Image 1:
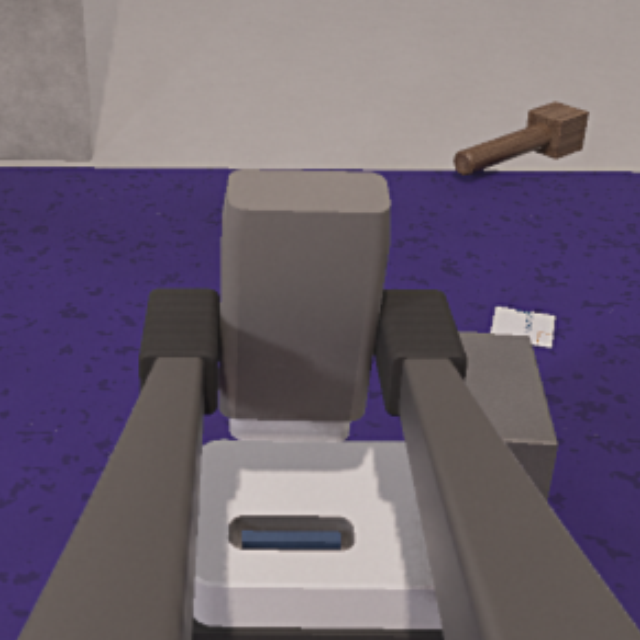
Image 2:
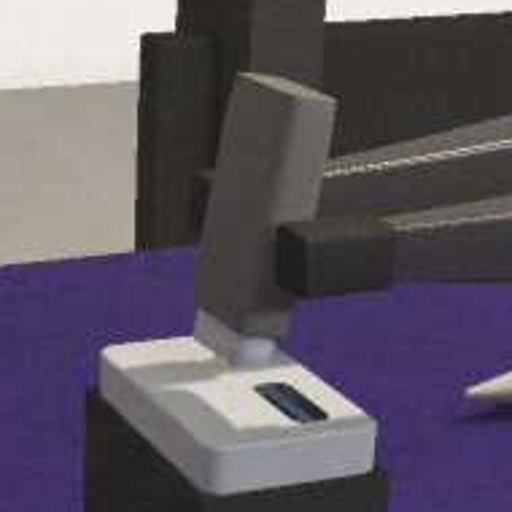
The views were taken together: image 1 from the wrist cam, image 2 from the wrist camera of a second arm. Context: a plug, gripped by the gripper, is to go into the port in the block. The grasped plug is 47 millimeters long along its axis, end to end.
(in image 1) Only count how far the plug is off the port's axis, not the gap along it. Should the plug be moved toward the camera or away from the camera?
toward the camera
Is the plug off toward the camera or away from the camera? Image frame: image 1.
away from the camera
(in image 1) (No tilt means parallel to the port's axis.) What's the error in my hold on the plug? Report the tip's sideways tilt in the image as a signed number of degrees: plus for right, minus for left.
-2°
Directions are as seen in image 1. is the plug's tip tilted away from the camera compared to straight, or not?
yes
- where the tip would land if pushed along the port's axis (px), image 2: [226, 411]
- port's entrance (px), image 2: [290, 401]
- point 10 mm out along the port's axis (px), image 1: [293, 484]
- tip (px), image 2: [229, 353]
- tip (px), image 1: [289, 425]
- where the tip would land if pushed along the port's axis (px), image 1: [287, 477]
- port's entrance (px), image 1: [291, 532]
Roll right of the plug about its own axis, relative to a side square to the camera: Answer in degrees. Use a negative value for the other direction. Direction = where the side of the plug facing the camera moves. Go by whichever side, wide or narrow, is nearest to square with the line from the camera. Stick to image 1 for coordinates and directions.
5
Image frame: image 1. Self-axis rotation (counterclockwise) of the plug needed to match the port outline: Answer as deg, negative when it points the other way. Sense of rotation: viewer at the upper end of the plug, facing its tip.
-1
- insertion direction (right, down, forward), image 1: [-0.01, 0.88, 0.48]
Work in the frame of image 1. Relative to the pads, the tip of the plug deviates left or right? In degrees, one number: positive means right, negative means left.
-1
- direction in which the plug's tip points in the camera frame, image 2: [-0.18, 0.90, 0.39]
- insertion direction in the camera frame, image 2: [-0.02, 0.88, 0.48]
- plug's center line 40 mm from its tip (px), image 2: [276, 129]
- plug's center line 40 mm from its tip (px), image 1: [304, 233]
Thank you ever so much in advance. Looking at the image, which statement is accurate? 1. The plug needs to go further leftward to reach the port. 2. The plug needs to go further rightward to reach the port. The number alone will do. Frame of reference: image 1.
2
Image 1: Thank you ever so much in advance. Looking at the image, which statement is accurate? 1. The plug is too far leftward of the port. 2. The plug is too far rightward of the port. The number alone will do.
1
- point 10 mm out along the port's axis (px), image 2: [293, 350]
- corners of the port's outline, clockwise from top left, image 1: [229, 514], [352, 516], [356, 551], [227, 550]
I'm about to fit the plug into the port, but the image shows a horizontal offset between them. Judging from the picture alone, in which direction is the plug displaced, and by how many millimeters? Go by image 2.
Left, 12 mm.
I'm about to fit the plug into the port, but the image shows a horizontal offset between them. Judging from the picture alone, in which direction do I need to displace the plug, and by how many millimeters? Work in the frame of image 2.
Right, 12 mm.
